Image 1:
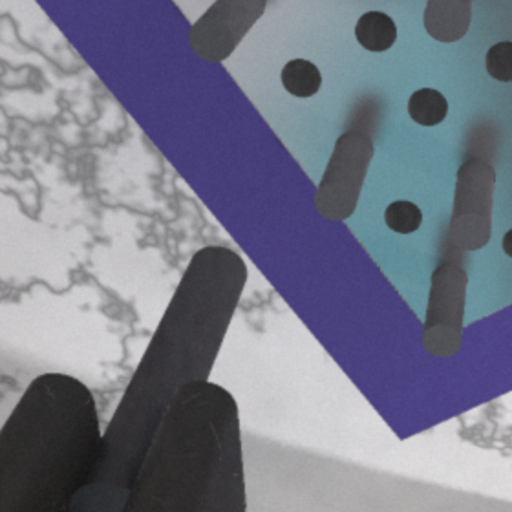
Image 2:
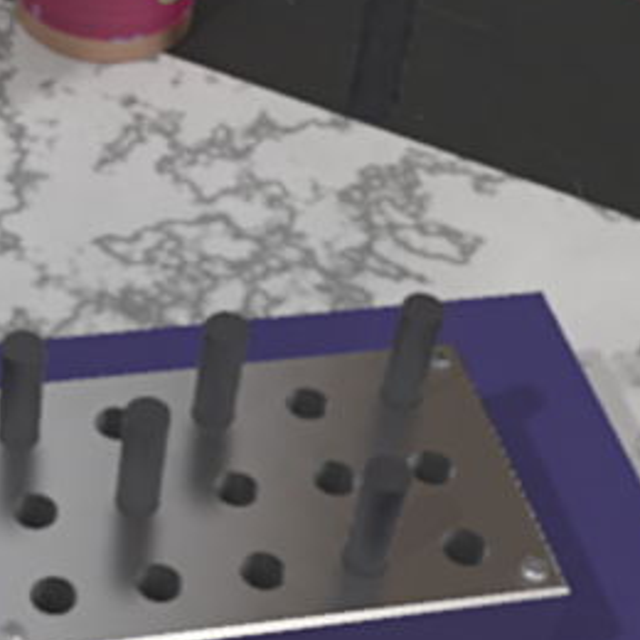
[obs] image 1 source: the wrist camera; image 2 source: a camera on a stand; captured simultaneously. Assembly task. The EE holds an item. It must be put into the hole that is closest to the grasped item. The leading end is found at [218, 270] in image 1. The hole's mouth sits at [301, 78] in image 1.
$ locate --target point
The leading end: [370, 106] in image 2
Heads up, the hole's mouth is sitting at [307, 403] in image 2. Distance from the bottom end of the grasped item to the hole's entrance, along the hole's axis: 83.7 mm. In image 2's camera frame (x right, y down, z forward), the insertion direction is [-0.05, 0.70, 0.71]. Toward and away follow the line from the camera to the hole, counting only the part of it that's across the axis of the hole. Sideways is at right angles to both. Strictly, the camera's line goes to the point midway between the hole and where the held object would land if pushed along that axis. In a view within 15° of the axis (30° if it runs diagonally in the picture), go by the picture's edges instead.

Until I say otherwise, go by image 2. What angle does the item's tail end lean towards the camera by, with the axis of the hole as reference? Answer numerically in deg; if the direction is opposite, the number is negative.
+2
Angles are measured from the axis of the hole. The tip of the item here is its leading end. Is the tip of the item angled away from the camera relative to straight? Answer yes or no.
yes
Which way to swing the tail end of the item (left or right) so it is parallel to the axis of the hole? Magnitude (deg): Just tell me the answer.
0°
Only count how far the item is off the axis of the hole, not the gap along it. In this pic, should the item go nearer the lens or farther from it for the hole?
Farther
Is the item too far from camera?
No
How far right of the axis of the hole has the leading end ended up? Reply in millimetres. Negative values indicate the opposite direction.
-0.4
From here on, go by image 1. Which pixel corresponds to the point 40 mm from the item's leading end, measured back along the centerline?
[139, 447]
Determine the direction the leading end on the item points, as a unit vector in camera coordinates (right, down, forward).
[0.04, -0.50, 0.87]
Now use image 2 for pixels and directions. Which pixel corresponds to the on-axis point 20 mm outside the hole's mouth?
[321, 338]
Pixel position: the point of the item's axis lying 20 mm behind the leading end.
[388, 16]
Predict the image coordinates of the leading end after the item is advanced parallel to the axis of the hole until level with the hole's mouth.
[302, 416]
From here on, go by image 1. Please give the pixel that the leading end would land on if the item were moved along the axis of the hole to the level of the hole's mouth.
[317, 78]
